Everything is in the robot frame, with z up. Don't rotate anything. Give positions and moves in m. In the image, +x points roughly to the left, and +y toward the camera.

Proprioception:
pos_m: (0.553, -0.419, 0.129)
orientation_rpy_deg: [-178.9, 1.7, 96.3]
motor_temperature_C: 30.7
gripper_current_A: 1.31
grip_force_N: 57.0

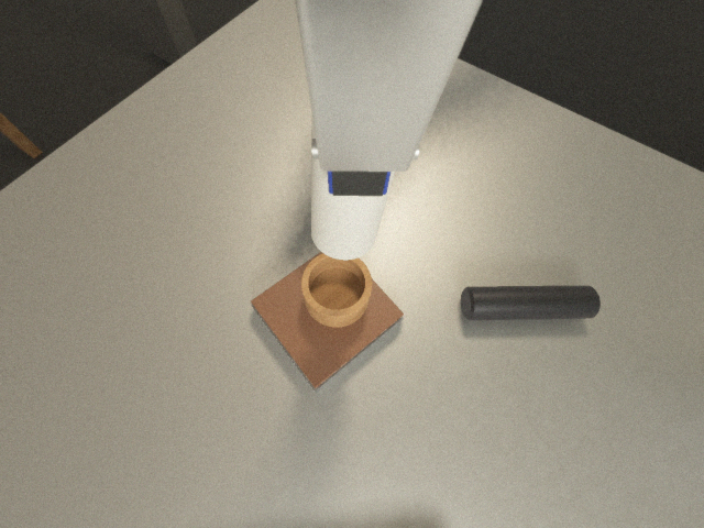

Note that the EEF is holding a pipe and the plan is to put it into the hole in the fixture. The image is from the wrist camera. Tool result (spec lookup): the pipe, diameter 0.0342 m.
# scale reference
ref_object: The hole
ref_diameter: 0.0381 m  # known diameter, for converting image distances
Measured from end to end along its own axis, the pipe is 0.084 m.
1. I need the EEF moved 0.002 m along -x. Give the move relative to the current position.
(-0.002, 0.000, 0.000)

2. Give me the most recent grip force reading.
57.0 N

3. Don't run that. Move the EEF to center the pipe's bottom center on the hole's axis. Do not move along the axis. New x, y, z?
(0.556, -0.414, 0.129)
